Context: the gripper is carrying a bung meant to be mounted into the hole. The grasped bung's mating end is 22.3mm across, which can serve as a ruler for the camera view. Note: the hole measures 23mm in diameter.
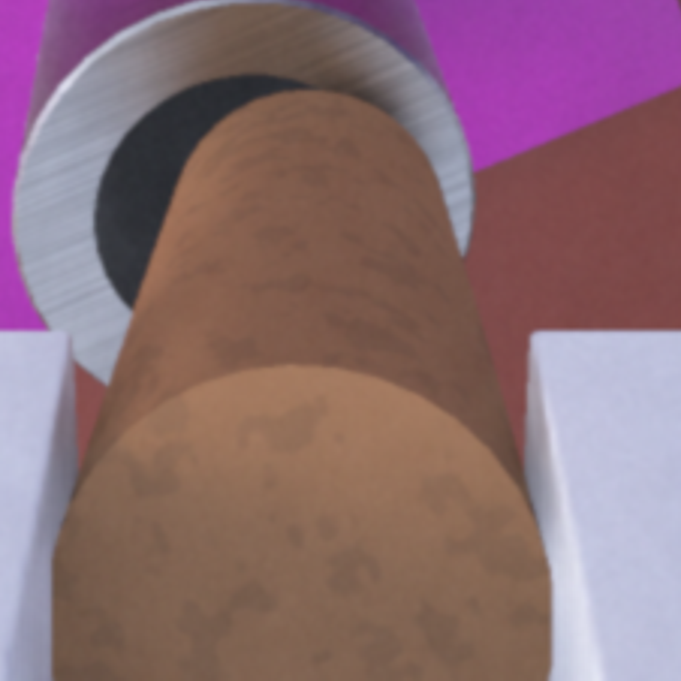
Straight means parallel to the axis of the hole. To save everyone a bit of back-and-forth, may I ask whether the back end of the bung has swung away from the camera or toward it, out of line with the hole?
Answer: Toward
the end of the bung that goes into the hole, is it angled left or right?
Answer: right
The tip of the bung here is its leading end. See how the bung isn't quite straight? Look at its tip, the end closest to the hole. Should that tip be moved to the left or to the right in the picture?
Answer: Left
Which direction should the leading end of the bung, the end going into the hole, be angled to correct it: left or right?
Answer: left
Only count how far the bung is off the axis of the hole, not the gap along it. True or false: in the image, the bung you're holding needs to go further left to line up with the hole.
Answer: True
